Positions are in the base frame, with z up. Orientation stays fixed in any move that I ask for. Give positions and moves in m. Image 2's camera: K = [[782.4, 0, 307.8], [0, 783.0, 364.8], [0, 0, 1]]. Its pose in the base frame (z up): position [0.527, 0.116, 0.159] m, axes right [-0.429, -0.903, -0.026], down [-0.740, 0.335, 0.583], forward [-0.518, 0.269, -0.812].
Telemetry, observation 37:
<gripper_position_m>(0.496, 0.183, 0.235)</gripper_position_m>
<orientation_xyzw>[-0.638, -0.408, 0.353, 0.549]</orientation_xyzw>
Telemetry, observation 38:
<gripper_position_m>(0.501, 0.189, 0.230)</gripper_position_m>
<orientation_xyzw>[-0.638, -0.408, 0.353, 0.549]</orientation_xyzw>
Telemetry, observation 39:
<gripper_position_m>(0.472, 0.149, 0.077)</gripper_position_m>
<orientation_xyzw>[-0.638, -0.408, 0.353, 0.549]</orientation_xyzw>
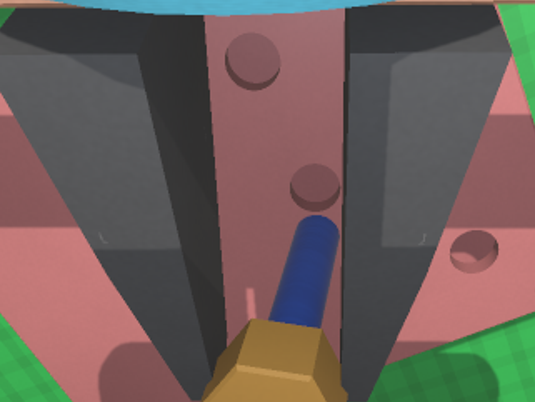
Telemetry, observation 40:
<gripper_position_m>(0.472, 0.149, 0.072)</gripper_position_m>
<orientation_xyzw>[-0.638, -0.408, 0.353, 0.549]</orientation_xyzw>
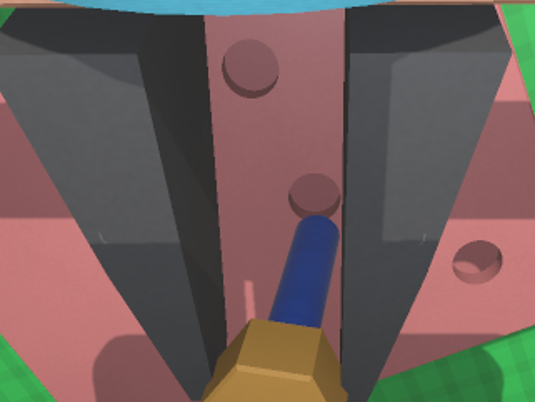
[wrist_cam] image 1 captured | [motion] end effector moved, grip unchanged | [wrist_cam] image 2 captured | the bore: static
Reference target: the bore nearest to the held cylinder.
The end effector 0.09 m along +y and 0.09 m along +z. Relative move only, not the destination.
(0.000, 0.090, 0.090)

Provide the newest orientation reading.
[-0.638, -0.408, 0.353, 0.549]

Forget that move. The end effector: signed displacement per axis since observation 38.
(-0.029, -0.040, -0.158)

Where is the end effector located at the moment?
(0.472, 0.149, 0.072)
